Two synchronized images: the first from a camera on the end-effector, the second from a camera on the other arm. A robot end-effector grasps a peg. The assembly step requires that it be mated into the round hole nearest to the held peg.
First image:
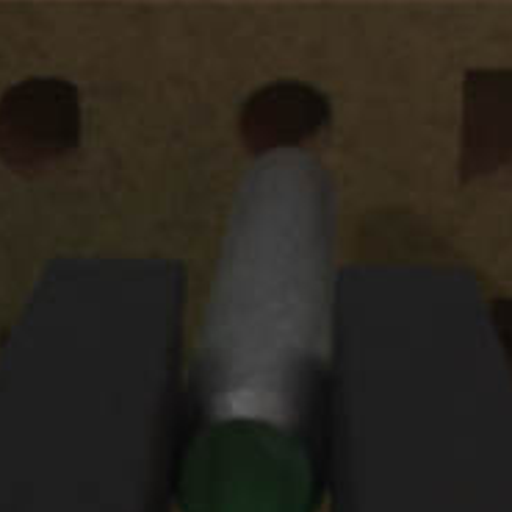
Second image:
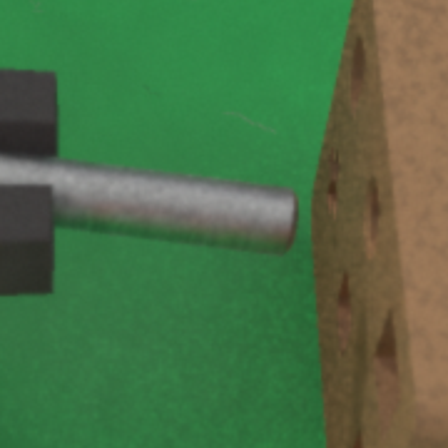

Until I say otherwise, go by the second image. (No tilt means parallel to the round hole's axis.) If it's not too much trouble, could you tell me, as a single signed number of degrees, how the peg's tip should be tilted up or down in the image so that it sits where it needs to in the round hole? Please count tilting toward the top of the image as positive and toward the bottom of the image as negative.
+6°
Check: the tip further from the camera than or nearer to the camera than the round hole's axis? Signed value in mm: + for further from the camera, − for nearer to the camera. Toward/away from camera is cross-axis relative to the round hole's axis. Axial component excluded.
1
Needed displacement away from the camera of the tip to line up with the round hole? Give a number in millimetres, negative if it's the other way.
-1
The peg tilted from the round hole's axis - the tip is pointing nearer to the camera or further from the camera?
further
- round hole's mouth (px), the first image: (287, 130)
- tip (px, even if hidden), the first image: (288, 192)
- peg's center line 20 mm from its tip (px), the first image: (272, 299)
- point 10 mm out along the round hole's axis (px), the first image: (287, 178)
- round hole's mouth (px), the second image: (371, 217)
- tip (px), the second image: (292, 222)
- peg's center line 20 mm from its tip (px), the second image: (140, 203)
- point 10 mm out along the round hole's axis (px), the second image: (293, 216)
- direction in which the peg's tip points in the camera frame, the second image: [0.99, 0.12, 0.07]
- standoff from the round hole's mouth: 10 mm
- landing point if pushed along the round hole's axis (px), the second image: (369, 223)
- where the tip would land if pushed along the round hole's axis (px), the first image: (288, 142)
